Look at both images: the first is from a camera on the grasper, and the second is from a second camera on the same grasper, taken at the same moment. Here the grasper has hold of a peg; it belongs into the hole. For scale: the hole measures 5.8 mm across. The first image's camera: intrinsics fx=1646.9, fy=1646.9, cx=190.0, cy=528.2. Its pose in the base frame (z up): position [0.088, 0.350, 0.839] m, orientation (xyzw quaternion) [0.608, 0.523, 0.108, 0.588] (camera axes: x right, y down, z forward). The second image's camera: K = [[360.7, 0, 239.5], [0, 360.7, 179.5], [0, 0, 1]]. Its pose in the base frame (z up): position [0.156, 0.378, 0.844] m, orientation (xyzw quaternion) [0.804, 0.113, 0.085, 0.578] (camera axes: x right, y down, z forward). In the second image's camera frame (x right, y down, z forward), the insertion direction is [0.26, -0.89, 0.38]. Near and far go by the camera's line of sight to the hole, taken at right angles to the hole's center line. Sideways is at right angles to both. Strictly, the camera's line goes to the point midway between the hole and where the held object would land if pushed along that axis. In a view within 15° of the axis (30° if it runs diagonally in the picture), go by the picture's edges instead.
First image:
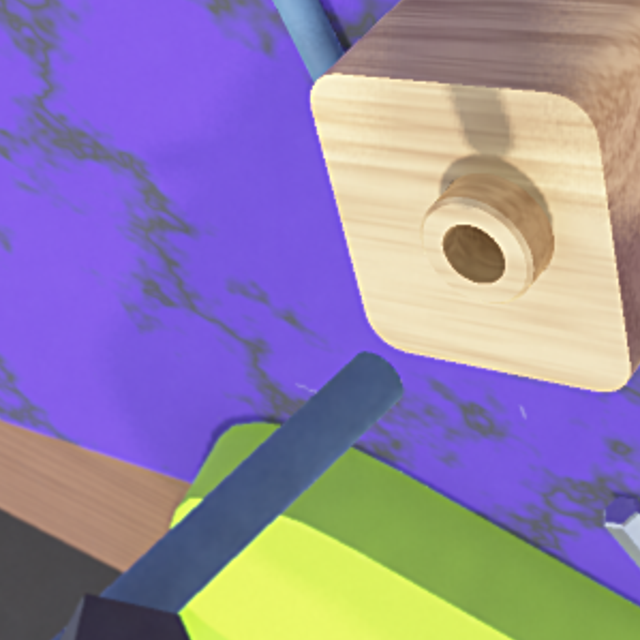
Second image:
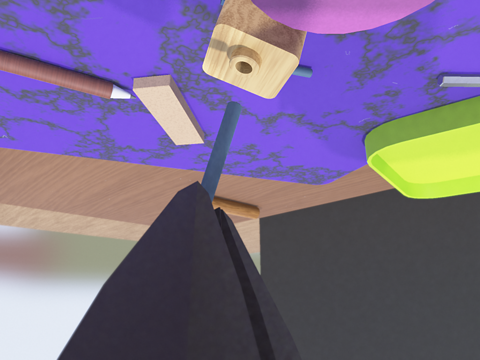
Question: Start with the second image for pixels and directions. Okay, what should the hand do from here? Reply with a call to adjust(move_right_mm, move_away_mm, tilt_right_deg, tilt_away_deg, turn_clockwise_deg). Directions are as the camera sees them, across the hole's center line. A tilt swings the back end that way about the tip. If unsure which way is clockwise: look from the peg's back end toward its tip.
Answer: adjust(-1.1, -0.2, 0, -7, 0)
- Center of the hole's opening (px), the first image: [473, 254]
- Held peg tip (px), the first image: [380, 374]
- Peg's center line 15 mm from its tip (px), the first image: [253, 495]
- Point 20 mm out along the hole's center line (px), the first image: [340, 407]
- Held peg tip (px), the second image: [235, 105]
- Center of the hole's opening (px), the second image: [243, 67]
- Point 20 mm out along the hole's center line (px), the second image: [227, 117]
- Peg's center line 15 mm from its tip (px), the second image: [221, 148]
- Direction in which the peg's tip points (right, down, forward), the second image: [0.28, -0.92, 0.26]
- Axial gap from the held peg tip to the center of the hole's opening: 14.6 mm
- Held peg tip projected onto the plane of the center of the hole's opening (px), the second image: [246, 69]
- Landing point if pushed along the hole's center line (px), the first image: [475, 265]
